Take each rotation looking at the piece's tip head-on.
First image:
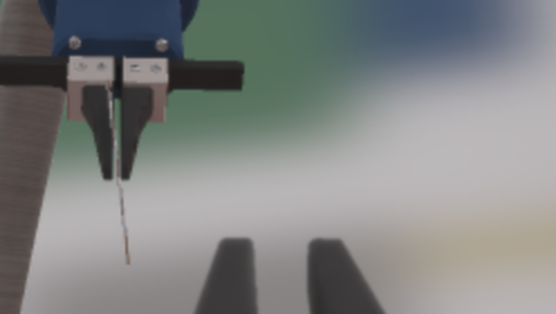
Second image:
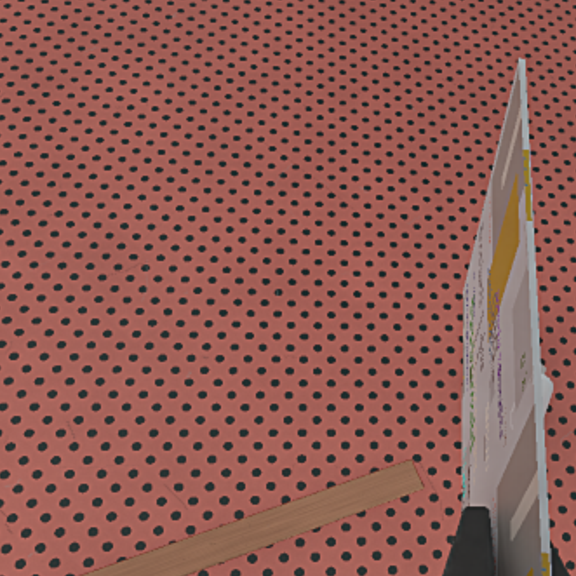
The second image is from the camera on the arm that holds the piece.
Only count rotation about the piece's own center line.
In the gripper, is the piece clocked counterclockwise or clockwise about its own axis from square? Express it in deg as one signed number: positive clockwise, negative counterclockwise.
-8
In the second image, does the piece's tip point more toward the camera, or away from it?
Away
